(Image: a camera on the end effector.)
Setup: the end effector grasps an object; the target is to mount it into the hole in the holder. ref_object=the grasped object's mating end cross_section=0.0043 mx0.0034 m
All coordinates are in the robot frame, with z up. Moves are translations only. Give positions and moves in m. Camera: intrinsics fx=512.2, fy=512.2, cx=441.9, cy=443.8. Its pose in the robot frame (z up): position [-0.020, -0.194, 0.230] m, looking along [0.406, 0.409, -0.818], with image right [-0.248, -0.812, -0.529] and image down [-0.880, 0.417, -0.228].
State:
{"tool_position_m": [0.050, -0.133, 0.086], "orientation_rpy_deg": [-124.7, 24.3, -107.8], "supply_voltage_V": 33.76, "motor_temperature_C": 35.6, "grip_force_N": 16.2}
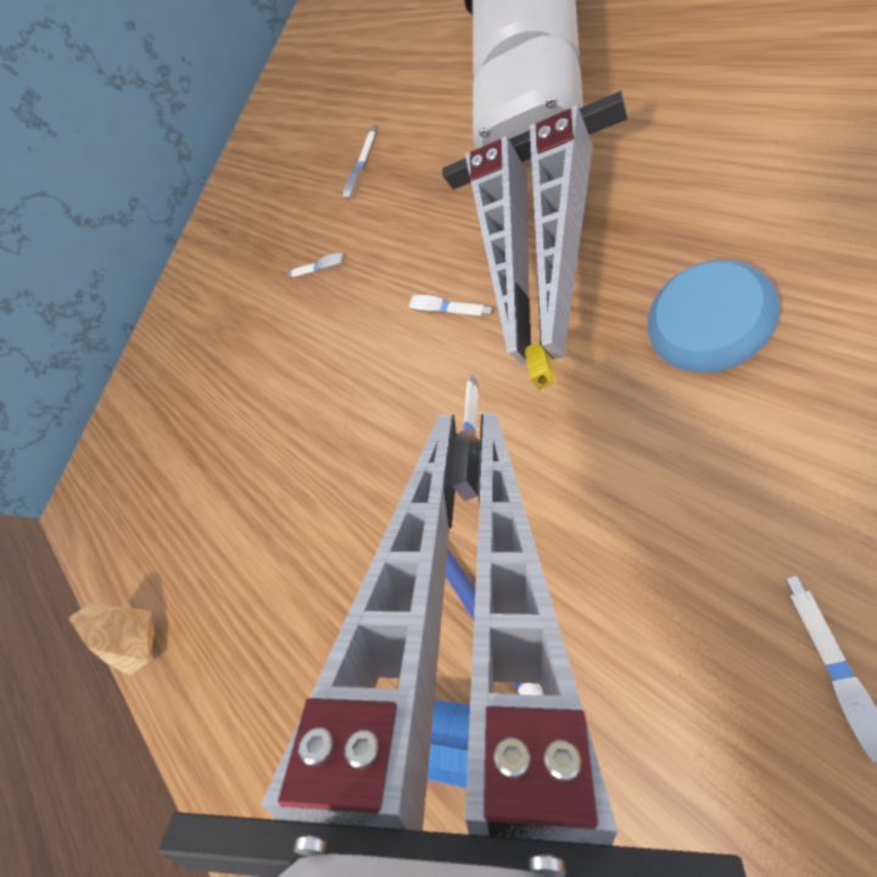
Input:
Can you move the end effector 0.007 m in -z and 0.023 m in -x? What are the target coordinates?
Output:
[0.027, -0.133, 0.079]

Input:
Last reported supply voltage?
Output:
33.76 V
